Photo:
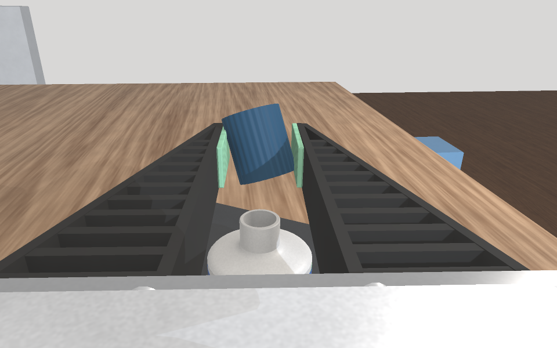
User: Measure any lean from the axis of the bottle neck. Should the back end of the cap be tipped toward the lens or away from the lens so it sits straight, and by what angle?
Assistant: Toward the lens, 19°

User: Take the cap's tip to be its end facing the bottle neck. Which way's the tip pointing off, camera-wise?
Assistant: Toward the camera.

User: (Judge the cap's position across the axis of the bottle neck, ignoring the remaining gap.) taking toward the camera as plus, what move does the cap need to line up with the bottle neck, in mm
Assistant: +4 mm

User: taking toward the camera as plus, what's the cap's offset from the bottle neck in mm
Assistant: -4 mm

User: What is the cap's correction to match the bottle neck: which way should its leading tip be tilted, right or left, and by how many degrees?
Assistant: Left, 16 degrees

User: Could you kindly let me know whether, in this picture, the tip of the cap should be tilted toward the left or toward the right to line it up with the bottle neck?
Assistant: The tip should be tilted toward the left.

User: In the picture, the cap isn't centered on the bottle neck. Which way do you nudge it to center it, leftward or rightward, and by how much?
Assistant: Leftward, 3 mm

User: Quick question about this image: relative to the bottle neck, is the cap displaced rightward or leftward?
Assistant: It's displaced rightward.

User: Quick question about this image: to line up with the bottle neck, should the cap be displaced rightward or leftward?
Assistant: It should be displaced leftward.
